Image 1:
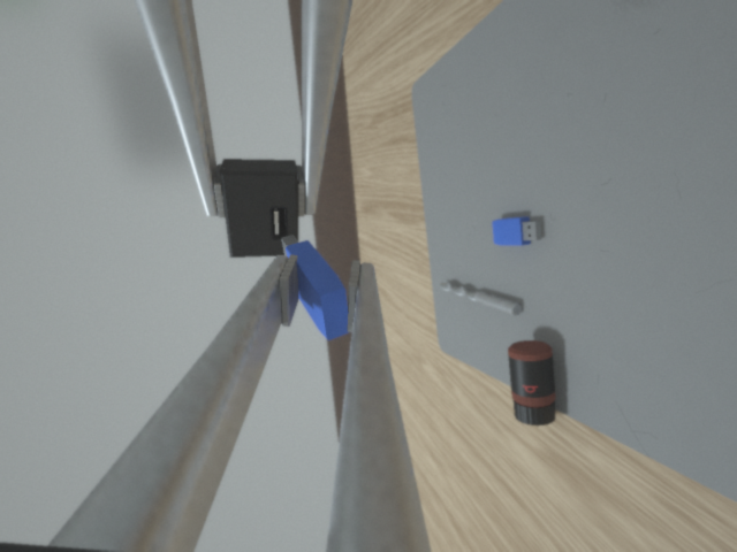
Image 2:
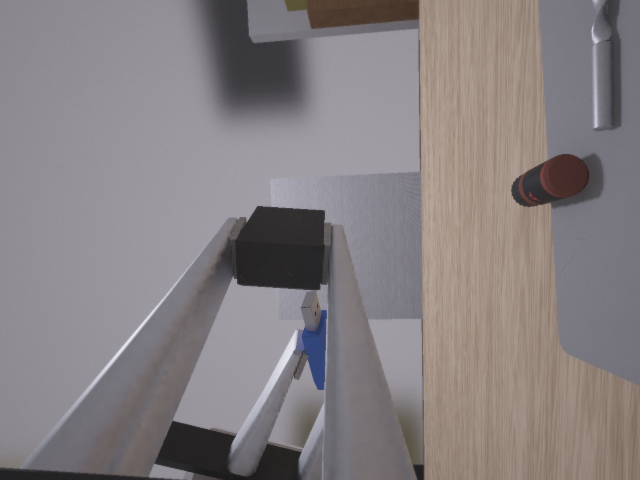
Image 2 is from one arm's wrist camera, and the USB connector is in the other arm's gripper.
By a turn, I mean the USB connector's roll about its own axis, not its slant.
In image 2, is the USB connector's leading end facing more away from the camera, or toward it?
toward
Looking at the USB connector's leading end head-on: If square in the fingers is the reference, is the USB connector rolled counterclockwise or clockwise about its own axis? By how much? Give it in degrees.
8° clockwise
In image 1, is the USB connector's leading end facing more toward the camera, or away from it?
away
